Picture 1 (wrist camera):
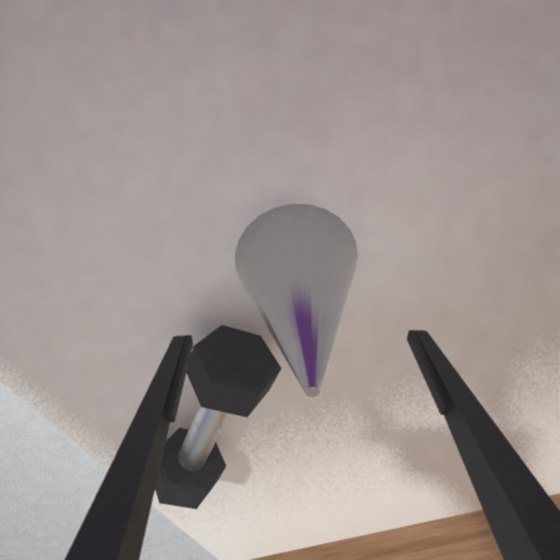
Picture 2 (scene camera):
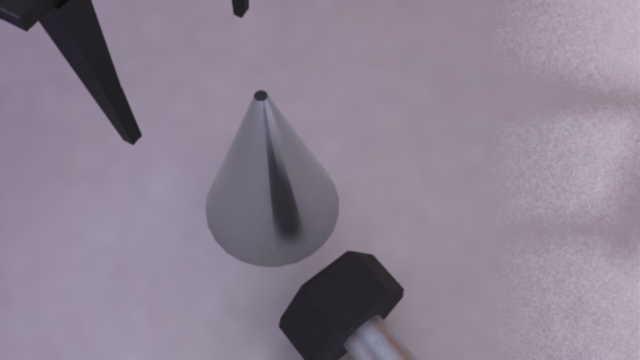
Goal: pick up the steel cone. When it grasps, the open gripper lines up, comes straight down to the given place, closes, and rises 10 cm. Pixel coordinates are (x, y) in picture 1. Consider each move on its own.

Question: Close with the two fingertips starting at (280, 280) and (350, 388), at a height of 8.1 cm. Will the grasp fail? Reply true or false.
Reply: true

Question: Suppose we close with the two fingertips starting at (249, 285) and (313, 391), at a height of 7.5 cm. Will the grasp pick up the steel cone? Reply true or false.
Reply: false
